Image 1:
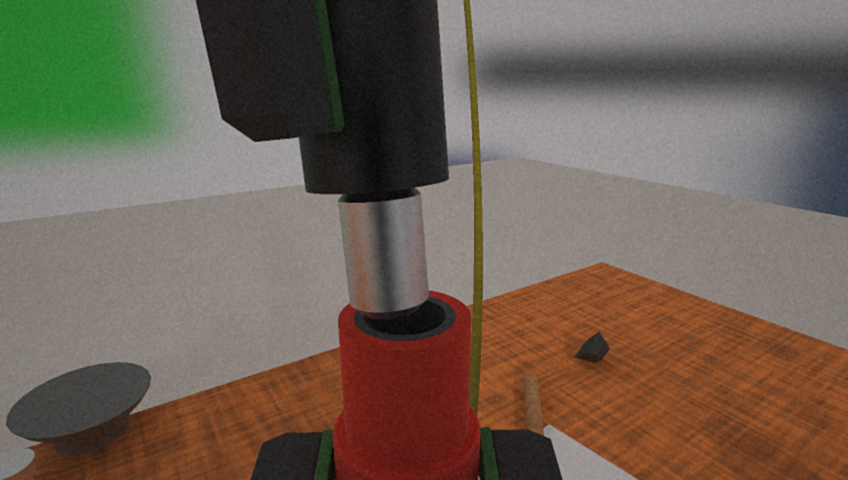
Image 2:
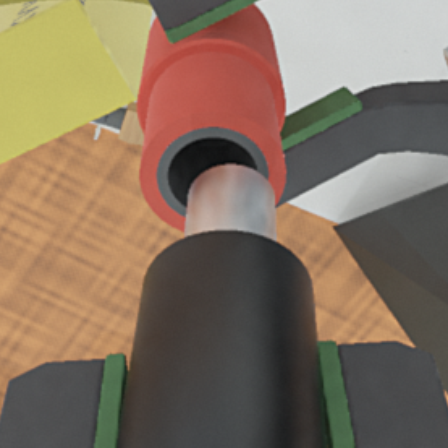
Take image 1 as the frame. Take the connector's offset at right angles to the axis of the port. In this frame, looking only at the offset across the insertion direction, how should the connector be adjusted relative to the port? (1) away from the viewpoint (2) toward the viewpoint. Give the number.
1
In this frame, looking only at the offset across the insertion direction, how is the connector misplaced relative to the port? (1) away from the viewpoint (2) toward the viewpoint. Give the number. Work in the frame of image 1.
2
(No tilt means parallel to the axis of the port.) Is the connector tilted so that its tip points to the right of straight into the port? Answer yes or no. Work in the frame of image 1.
yes
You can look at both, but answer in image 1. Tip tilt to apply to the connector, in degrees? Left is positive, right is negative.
+4°
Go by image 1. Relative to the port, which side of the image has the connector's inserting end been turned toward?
Right
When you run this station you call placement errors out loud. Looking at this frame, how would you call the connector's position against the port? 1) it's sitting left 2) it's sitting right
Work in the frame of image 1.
1
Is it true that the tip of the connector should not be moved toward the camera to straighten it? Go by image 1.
Yes
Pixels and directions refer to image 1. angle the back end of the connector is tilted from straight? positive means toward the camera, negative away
-6°
